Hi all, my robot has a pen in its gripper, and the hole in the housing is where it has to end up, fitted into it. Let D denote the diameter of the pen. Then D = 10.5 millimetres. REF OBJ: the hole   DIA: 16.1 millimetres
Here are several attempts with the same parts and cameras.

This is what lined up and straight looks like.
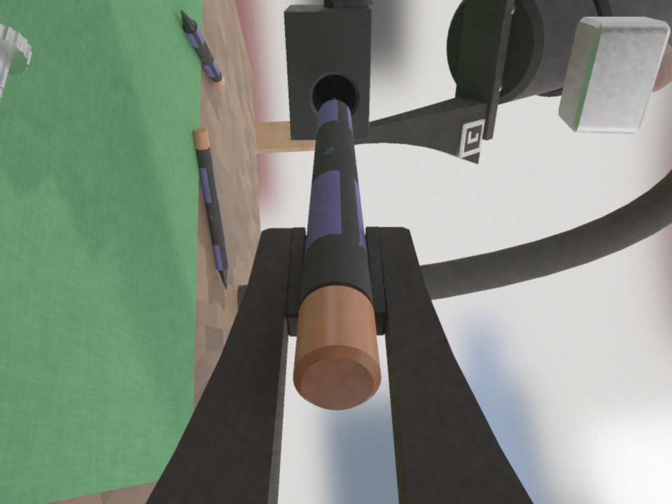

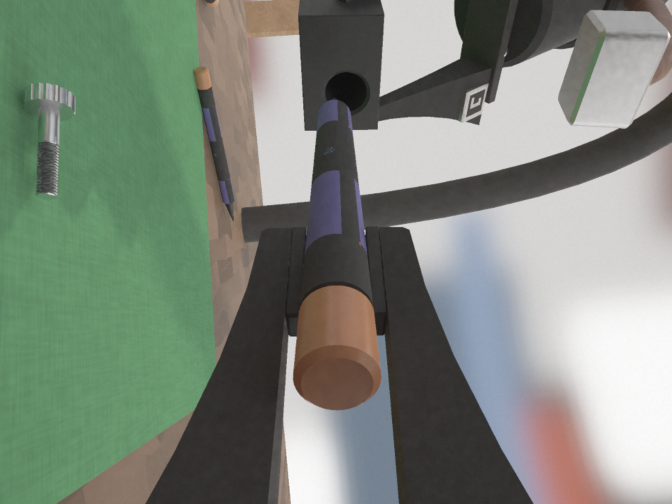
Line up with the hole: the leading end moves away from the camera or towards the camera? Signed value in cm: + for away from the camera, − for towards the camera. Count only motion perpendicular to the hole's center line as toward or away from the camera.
0.36
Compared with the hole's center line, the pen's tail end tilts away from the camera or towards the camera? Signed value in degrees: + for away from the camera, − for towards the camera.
-13

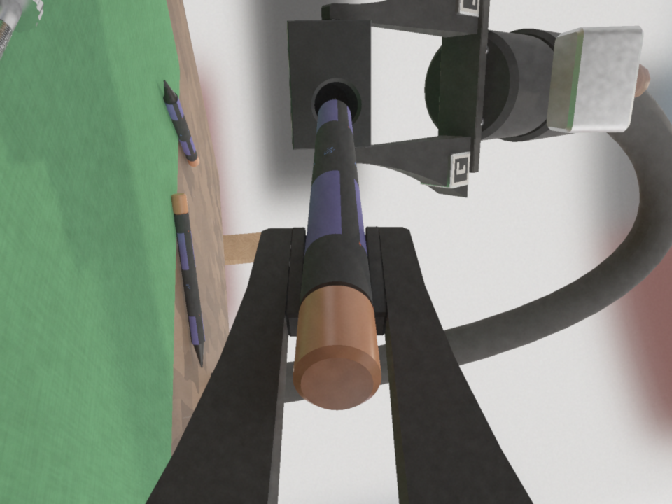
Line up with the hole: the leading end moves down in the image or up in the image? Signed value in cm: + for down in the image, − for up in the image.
0.20
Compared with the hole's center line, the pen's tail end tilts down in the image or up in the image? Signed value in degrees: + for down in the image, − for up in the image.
13

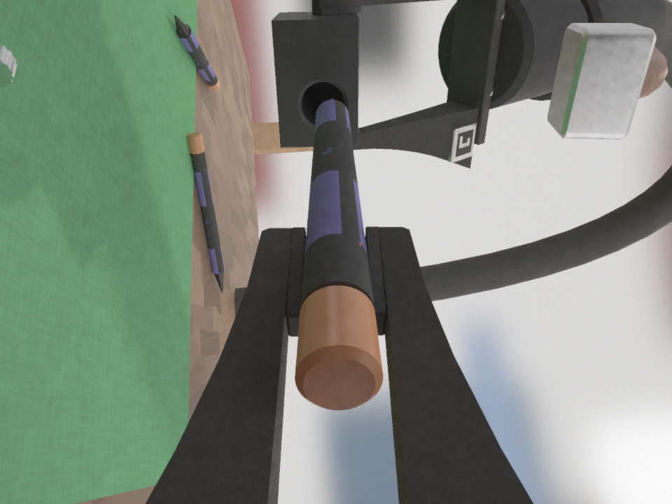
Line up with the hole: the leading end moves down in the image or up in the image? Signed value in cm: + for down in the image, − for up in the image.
0.25
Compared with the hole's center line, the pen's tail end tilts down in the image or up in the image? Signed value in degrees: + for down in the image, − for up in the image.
0
